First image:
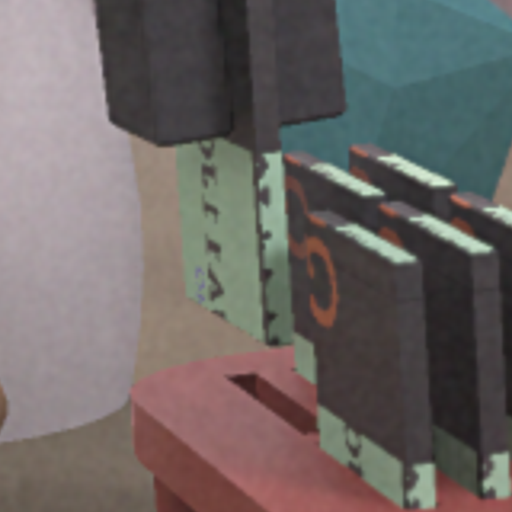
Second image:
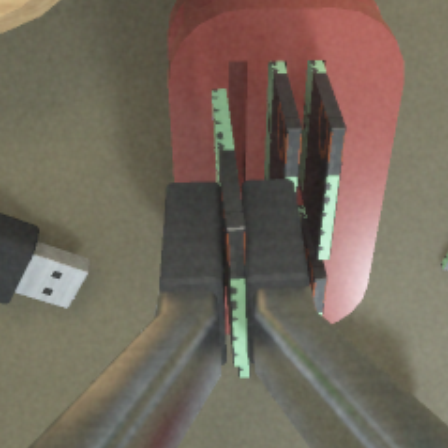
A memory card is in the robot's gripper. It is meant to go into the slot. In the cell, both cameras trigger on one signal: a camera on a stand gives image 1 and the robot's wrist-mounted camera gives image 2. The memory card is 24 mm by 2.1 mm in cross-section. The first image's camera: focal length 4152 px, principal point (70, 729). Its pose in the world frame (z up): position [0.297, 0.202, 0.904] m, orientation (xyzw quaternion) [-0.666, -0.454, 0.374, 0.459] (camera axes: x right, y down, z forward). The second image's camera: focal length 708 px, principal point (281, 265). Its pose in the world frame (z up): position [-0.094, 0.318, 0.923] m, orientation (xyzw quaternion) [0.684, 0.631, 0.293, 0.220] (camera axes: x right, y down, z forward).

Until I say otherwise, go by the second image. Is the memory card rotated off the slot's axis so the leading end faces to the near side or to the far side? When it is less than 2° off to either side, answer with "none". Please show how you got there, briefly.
If it were straight, the memory card would be seen about 34° from end-on
It's seen about 34° from end-on
Its rear end leans 34 - 34 = 0°
Answer: none

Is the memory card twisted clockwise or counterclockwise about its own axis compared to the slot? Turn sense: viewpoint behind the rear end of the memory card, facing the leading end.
Counterclockwise

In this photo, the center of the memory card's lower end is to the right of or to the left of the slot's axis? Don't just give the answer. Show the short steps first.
Leading end at (222, 158), slot at (237, 131)
Gap along the axis ≈ 7.6 mm
Pushed straight in, it lands at (219, 132)
Its miss has a component of 18.5 px left
Scale that way ≈ 6.08 px/mm
Offset = 18.5 / 6.08 = 3.0 mm
Answer: Left
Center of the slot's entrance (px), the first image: (278, 402)
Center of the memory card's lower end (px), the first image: (238, 320)
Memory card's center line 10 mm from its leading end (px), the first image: (230, 205)
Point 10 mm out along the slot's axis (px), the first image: (270, 288)
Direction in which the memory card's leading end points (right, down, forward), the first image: [0.08, 0.95, 0.30]
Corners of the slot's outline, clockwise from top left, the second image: (229, 61), (247, 61), (245, 192), (229, 192)
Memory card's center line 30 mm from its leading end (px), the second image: (237, 292)
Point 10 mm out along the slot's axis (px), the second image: (242, 166)
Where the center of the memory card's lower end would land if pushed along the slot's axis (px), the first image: (244, 407)
